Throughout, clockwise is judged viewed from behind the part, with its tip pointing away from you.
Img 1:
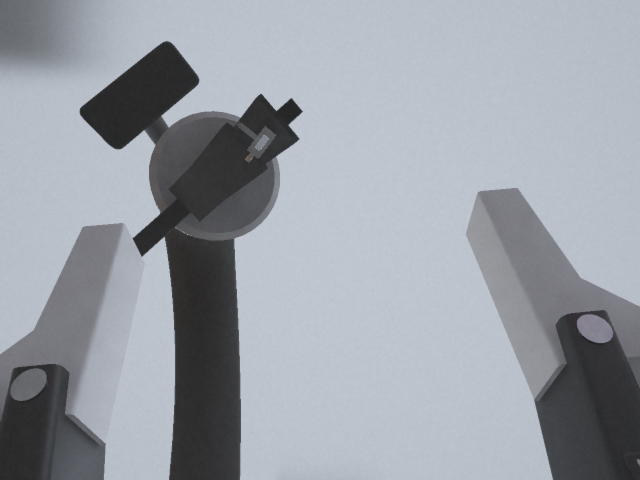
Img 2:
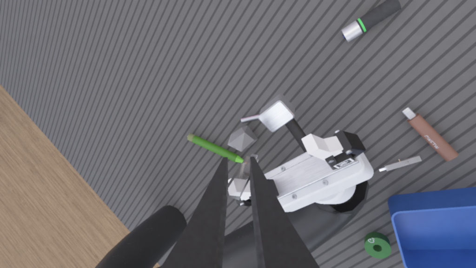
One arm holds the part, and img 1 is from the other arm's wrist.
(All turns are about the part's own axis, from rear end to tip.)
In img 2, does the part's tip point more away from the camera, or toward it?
away
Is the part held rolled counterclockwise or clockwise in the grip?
clockwise
